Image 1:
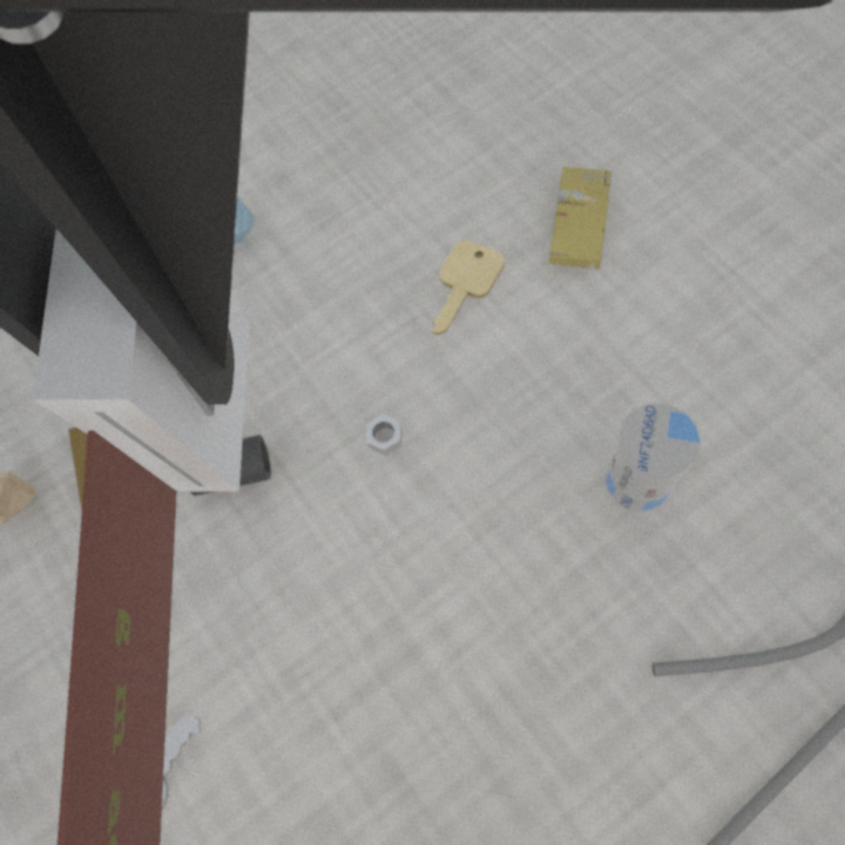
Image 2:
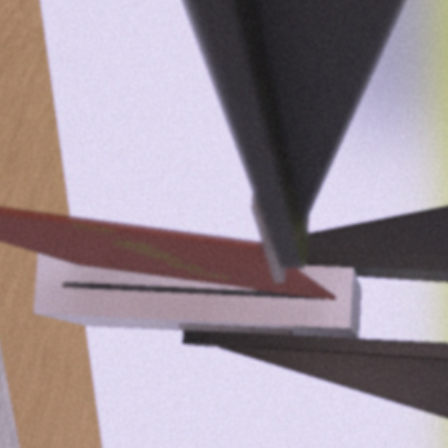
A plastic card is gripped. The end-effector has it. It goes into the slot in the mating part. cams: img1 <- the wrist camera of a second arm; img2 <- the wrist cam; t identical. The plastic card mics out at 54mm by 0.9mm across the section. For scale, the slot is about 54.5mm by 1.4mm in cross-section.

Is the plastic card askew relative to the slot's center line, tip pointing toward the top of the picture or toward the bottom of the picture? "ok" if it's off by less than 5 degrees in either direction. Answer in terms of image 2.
ok
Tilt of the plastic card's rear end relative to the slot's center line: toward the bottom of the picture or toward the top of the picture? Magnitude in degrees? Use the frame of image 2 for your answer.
Down, 1 degree
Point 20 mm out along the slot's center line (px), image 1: (149, 574)
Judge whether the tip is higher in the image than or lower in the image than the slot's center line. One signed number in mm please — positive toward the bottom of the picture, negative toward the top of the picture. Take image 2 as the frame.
-1.8
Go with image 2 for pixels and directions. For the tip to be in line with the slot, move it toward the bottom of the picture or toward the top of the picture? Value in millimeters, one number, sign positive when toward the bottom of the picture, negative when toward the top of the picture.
+1.8
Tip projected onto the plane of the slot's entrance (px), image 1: (142, 452)
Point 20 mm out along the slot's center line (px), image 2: (171, 279)
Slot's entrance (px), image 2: (193, 290)
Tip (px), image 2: (206, 280)
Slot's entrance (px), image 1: (159, 456)
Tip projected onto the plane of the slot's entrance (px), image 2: (208, 282)
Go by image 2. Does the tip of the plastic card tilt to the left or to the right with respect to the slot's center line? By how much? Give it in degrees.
Right, 2 degrees
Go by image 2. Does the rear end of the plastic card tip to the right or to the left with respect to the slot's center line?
Left
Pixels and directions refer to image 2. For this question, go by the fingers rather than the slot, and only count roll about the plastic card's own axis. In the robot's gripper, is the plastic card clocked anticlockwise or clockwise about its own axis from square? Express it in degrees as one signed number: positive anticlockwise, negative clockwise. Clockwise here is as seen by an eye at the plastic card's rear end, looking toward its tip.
-7
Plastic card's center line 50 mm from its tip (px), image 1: (122, 790)
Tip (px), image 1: (141, 466)
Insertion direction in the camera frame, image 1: [0.00, -0.96, 0.27]
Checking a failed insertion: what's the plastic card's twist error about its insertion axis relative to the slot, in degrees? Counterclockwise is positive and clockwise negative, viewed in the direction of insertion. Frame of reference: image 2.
-5°
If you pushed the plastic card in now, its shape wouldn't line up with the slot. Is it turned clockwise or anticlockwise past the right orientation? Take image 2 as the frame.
It's turned clockwise past it.
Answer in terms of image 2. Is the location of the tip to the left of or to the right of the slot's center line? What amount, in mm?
Right, 3.2 mm
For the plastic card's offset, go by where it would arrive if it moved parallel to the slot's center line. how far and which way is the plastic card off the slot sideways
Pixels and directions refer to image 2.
3.2 mm right
